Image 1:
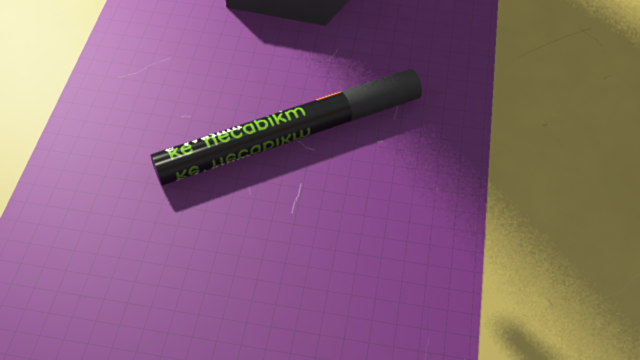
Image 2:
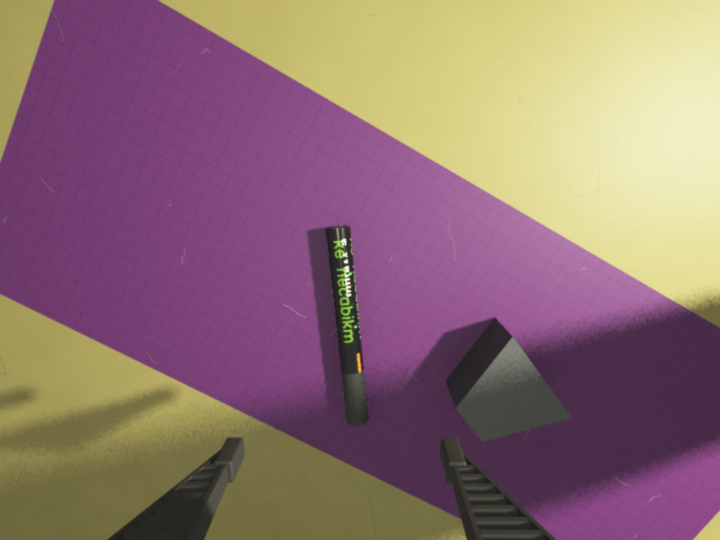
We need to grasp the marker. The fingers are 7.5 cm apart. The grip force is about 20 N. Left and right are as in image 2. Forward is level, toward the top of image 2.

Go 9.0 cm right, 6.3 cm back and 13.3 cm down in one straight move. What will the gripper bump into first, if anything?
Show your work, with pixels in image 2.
Path of the gripper's tip: (341, 447) to (476, 406)
Height above the table: 13.3 cm to 0.0 cm
After 12.7 cm, a finger hits the trapezoidal block at (514, 418).
Answer: The trapezoidal block
